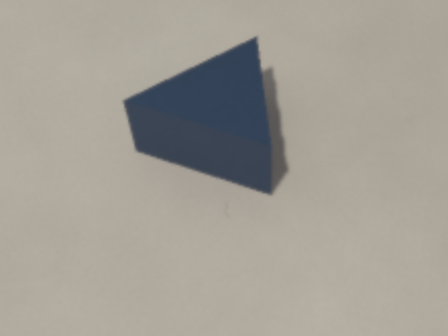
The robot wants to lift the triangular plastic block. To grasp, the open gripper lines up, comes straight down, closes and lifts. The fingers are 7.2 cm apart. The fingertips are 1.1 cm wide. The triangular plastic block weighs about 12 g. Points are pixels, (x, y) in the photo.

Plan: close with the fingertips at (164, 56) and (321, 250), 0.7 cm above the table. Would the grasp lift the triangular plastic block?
Yes.
